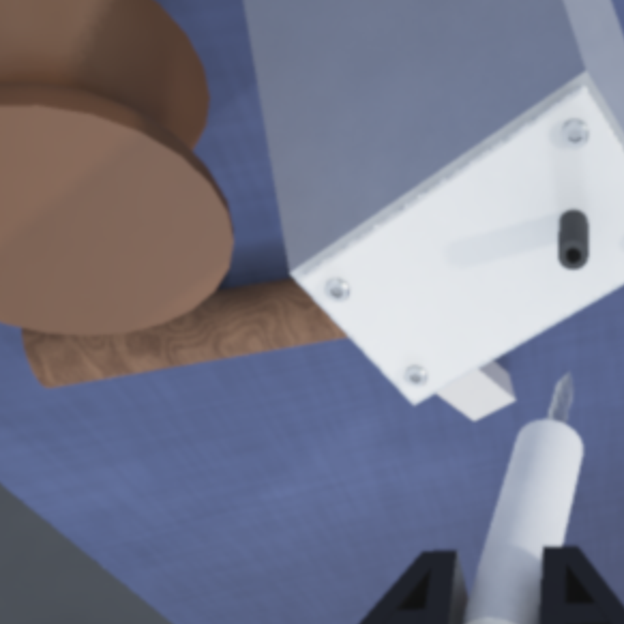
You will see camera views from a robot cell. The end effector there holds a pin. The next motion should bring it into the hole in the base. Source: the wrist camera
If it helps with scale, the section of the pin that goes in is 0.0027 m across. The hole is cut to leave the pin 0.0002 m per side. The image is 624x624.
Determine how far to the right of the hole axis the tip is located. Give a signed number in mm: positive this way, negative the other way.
-0.2
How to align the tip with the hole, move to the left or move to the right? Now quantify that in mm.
0.2 mm right
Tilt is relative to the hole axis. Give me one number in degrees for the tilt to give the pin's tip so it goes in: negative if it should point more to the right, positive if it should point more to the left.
+8°
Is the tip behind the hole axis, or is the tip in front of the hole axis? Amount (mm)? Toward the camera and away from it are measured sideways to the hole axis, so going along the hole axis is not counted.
1.8 mm in front
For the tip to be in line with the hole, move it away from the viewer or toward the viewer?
Away
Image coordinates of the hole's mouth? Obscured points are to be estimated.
(573, 255)
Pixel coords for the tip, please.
(568, 373)
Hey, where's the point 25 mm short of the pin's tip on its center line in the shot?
(541, 477)
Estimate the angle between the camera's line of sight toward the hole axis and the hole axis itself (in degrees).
28
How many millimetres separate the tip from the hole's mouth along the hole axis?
40.1 mm
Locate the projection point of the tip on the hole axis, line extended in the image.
(570, 383)
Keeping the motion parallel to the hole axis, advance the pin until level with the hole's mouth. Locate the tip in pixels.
(571, 246)
